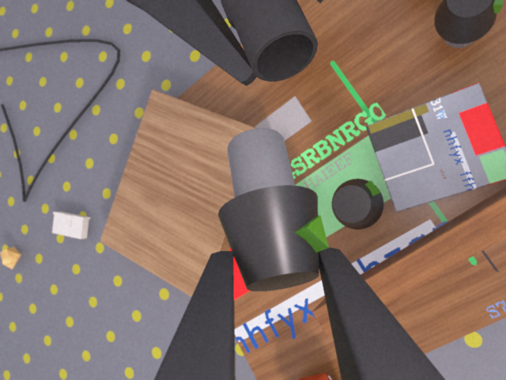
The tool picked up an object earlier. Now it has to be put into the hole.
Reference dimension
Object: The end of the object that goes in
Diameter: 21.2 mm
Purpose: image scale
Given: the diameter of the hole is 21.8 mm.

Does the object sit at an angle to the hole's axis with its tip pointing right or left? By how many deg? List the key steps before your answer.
Tip at (255, 144)
50 mm back along its center line: (282, 279)
If it were straight, that would be at (304, 275)
The difference has a component of 21.1 px left
At about 3.17 px/mm, that's 21.1 / 3.17 = 6.7 mm
Its back end leans asin(6.7 / 50) = 8° that way, so its tip points right
Answer: Right, 8°

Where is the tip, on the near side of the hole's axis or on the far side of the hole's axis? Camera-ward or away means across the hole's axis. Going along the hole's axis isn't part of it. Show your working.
Tip at (255, 144), hole at (285, 57)
Gap along the axis ≈ 24.9 mm
Pushed straight in, it lands at (235, 91)
Its miss has a component of 10.0 px to the far side
Scale that way ≈ 1.65 px/mm
Offset = 10.0 / 1.65 = 6.1 mm
Answer: Far side

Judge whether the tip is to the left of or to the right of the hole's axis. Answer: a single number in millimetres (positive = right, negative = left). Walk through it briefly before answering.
Tip at (255, 144), hole at (285, 57)
Gap along the axis ≈ 24.9 mm
Pushed straight in, it lands at (235, 91)
Its miss has a component of 58.4 px left
Scale that way ≈ 2.66 px/mm
Offset = 58.4 / 2.66 = 22.0 mm
Answer: -22.0

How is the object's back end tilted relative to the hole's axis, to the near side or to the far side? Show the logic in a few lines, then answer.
Tip at (255, 144)
50 mm back along its center line: (282, 279)
If it were straight, that would be at (304, 275)
The difference has a component of 1.8 px to the near side
At about 0.62 px/mm, that's 1.8 / 0.62 = 2.9 mm
Its back end leans asin(2.9 / 50) = 3° that way, so its tip points to the far side
Answer: Near side
